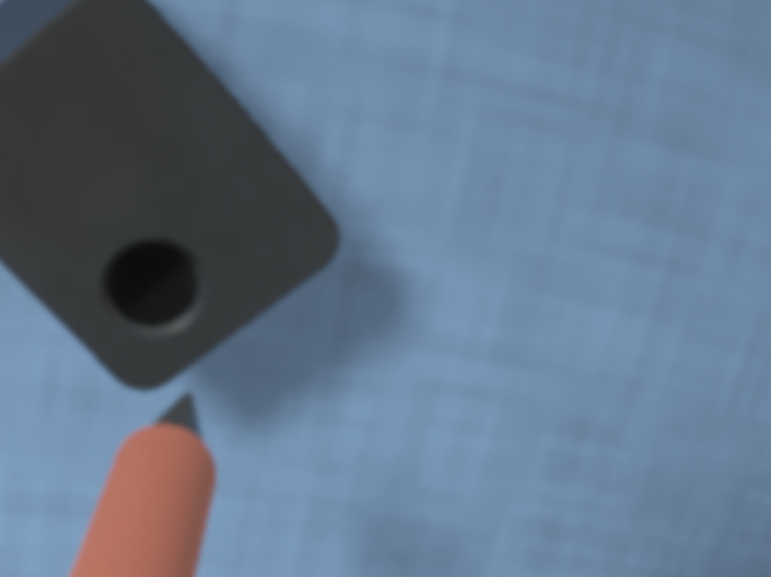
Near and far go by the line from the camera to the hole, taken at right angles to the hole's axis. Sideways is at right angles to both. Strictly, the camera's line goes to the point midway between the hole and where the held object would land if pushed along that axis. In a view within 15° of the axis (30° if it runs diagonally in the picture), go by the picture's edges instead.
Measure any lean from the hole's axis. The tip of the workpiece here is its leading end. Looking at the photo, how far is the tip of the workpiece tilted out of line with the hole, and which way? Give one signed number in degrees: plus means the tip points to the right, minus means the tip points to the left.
12°
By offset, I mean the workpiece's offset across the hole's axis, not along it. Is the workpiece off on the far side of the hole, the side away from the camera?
Yes
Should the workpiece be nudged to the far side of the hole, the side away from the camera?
No
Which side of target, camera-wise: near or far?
Far.
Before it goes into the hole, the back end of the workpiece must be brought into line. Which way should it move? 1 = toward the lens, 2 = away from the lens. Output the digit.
2
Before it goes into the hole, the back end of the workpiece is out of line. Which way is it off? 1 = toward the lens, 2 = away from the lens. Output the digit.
1
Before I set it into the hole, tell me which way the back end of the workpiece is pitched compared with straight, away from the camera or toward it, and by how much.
Toward the camera by 8°
